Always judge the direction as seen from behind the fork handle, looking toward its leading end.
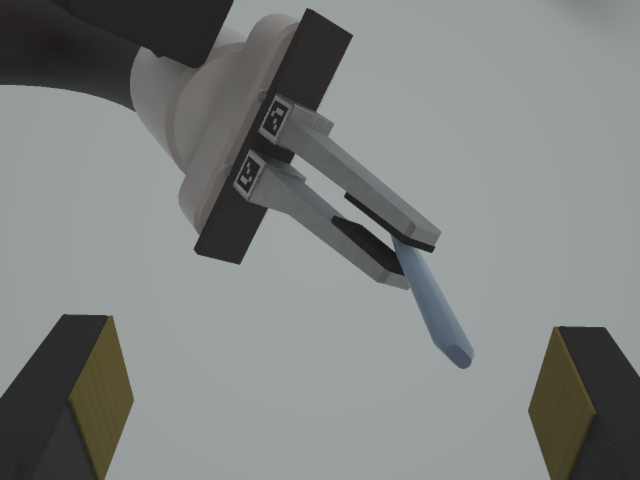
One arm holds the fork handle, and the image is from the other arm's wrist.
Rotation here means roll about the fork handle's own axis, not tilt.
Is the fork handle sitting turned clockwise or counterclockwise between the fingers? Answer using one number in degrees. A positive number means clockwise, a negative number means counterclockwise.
-20

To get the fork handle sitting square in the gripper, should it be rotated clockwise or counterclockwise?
Clockwise
